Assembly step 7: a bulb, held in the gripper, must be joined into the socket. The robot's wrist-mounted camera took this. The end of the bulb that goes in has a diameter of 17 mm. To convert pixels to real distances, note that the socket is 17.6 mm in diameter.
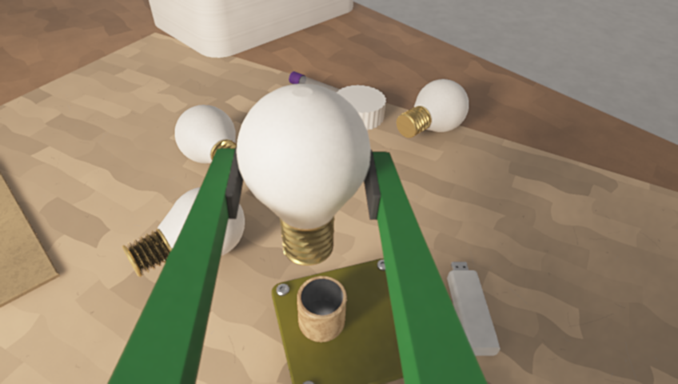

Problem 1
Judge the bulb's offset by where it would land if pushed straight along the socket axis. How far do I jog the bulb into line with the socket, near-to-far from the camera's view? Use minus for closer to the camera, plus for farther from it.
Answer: +8 mm
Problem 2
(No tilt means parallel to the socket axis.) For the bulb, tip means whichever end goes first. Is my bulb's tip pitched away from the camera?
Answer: No.
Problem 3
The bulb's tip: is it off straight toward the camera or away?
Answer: Toward, by 3°.
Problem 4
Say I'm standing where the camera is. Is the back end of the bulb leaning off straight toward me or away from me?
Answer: Away
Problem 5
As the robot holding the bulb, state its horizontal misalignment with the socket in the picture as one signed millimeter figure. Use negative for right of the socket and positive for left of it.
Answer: +5 mm
